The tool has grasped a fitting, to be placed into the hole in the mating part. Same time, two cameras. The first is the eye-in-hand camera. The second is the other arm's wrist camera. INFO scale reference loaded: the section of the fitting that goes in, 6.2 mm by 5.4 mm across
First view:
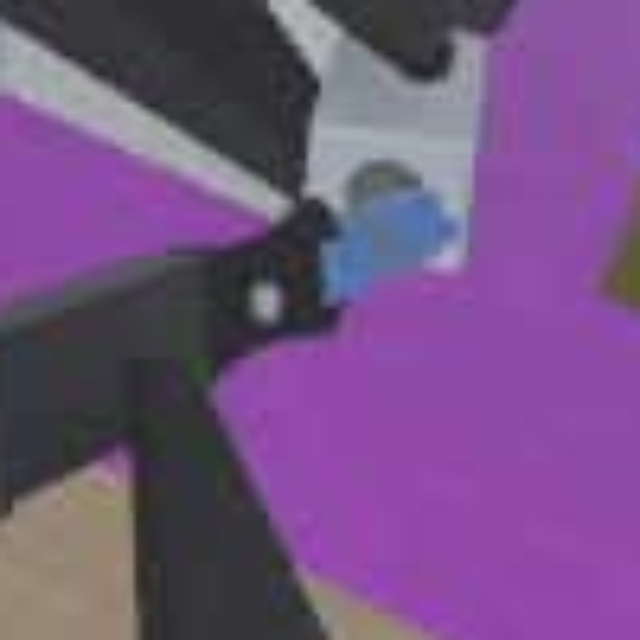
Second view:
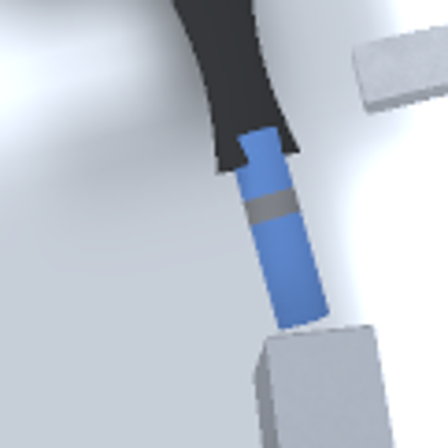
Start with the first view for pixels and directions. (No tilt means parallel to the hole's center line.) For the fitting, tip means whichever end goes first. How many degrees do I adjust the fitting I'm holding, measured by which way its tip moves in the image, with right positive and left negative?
-21°
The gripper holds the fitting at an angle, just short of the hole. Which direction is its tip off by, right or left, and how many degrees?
Right, 21 degrees
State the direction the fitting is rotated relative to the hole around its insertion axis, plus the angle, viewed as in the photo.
counterclockwise, 12°
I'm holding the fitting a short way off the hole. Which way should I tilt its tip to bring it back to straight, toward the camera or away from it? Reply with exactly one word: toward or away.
toward
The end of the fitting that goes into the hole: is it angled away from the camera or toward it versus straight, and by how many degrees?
Away from the camera, 10°
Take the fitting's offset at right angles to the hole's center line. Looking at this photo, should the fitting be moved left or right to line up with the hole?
It should be moved left.
